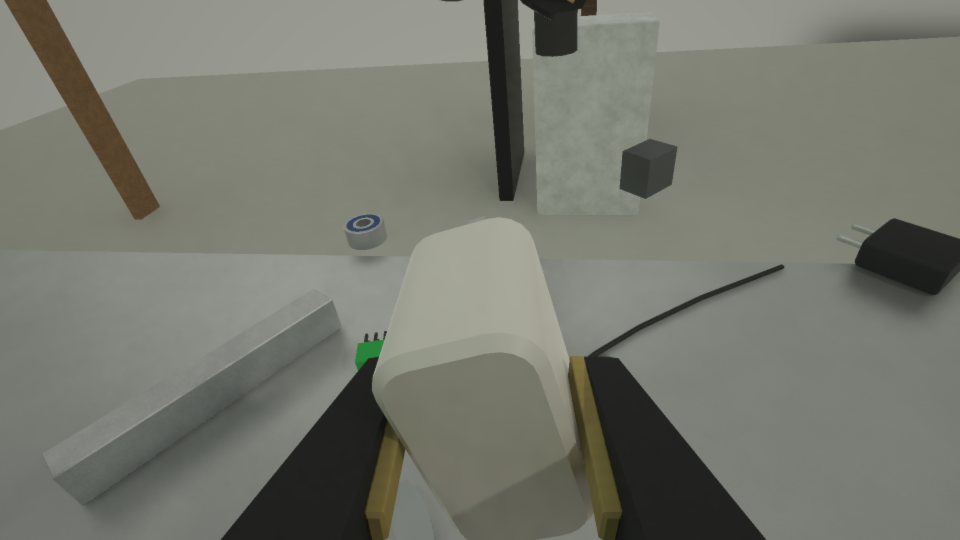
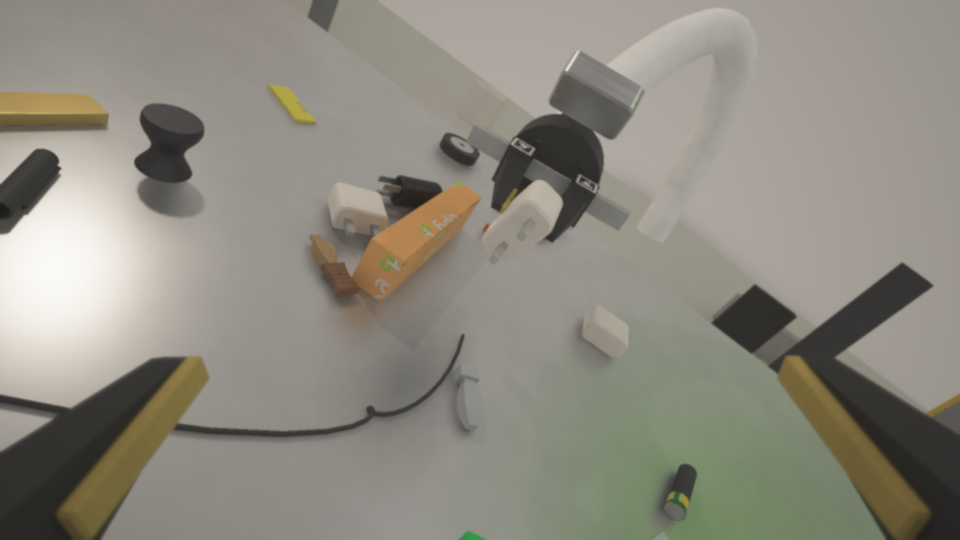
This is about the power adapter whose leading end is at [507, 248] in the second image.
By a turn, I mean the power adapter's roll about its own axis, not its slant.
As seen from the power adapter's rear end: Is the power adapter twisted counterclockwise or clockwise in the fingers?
counterclockwise
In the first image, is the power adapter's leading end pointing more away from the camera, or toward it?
away
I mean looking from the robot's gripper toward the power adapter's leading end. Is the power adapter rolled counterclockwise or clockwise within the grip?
counterclockwise
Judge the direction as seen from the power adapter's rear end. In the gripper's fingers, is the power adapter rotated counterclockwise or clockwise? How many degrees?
17 degrees counterclockwise
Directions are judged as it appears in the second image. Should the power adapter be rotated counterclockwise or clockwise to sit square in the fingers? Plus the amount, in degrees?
17 degrees counterclockwise
